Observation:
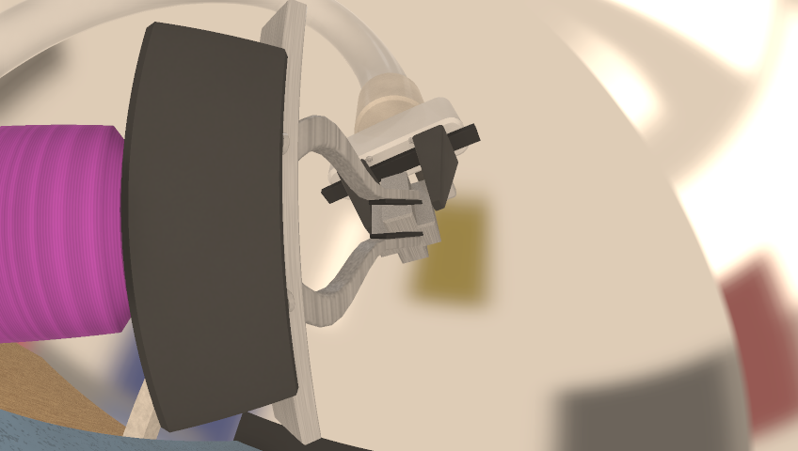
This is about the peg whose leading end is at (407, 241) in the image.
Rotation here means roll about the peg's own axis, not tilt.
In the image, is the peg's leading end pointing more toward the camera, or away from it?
Toward
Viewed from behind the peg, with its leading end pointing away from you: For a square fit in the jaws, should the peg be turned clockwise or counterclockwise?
Clockwise
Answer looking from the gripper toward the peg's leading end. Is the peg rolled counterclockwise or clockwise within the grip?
Counterclockwise
